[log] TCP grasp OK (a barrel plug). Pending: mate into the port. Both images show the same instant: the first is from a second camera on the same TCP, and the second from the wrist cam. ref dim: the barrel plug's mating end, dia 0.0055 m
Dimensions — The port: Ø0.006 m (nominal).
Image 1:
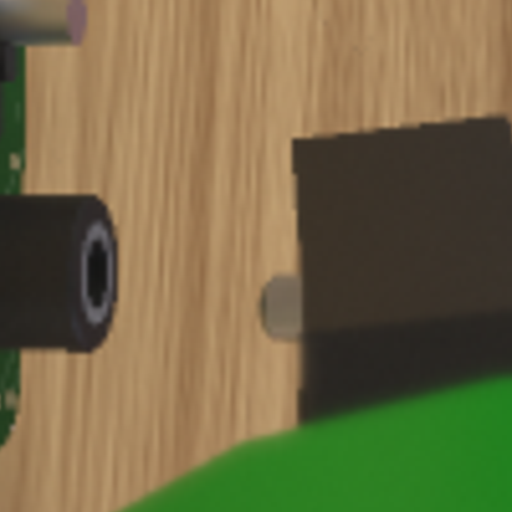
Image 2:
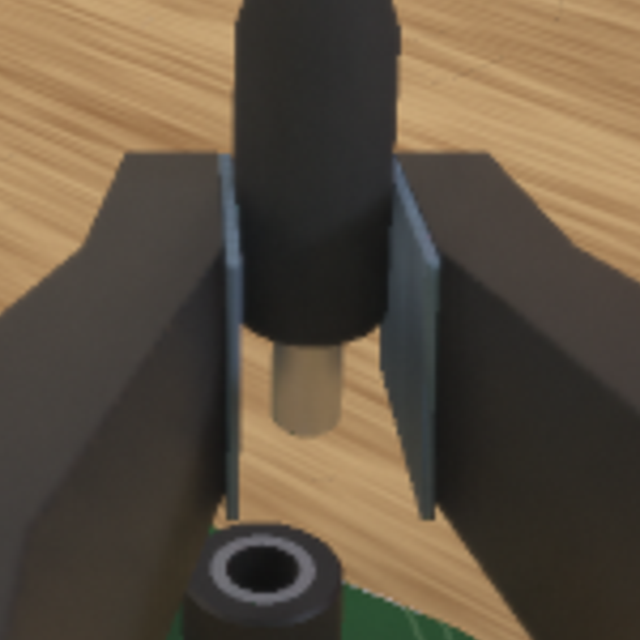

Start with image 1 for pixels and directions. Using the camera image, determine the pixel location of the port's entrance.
[96, 273]
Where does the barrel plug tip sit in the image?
[265, 307]
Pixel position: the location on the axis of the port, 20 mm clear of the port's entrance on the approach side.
[334, 277]
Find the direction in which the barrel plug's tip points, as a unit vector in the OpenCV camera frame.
[-0.95, -0.01, 0.32]
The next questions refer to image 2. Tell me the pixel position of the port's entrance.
[262, 569]
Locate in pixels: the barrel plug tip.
[305, 422]
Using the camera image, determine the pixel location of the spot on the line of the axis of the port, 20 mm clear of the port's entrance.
[266, 357]
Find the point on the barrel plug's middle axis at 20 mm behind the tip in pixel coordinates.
[312, 199]
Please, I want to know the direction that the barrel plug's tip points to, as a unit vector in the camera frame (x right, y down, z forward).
[0.00, 0.91, 0.42]
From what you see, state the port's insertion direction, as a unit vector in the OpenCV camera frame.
[0.00, 0.92, 0.40]
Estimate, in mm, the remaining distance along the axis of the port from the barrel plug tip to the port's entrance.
13.9 mm
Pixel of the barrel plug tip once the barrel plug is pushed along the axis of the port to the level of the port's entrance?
[302, 567]
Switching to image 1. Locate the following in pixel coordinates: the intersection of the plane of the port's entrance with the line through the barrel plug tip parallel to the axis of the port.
[103, 303]
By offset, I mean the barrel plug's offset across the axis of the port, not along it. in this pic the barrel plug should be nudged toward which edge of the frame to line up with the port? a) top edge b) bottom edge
a
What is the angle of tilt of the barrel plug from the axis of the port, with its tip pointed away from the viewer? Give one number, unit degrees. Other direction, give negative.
1
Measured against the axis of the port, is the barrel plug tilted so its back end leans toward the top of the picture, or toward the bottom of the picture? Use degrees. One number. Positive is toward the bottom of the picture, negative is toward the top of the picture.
1
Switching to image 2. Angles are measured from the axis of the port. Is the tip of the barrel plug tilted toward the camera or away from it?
away
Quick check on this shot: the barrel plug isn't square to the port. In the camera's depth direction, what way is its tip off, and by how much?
Away from the camera, 2°
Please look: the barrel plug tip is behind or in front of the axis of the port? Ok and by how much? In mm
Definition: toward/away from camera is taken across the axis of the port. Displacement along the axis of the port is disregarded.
0.4 mm behind
